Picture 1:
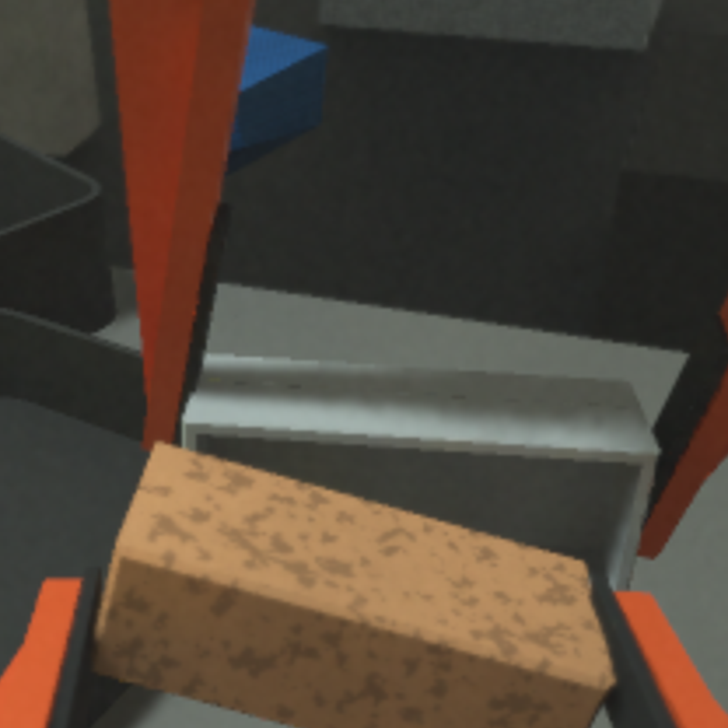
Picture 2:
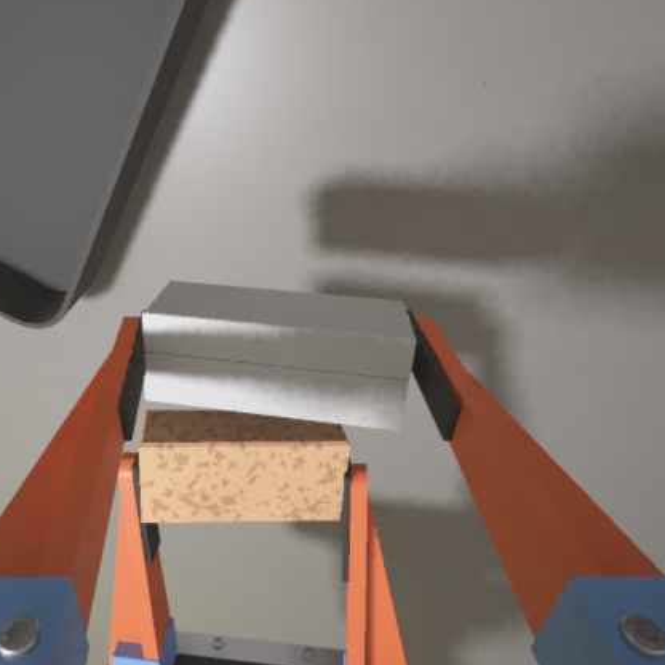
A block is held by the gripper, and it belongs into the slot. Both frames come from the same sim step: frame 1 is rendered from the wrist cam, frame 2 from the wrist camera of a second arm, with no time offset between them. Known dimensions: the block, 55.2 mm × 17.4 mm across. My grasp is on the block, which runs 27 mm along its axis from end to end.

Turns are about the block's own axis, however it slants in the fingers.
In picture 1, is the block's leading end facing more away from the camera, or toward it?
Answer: Away

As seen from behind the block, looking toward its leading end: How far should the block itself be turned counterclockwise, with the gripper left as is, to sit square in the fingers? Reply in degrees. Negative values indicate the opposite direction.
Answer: +13

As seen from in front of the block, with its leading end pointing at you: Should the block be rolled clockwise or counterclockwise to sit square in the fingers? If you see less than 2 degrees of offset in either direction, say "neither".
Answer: Clockwise

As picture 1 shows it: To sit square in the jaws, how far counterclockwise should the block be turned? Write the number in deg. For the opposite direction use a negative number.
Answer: +13
